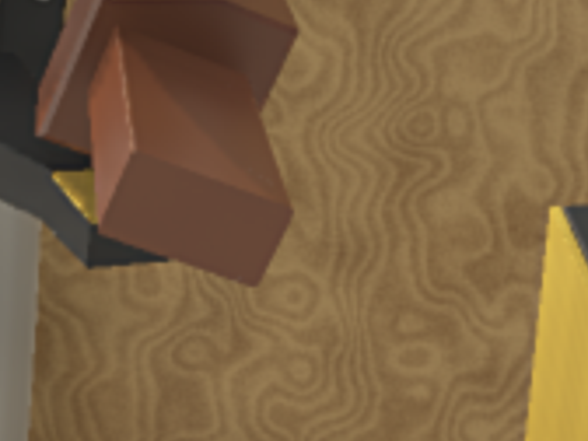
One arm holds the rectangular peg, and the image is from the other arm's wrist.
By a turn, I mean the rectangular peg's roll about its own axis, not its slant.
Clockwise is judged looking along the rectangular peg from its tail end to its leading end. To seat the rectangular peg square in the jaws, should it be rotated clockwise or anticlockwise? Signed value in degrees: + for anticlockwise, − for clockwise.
-16
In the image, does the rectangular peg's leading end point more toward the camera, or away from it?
Toward
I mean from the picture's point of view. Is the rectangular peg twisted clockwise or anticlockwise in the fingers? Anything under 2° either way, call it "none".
Clockwise
